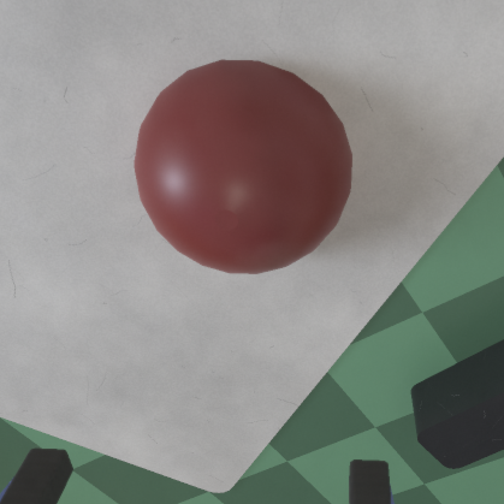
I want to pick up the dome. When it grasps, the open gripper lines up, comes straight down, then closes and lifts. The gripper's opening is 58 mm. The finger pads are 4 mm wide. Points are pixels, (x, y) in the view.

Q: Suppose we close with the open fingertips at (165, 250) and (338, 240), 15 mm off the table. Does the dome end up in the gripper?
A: No.
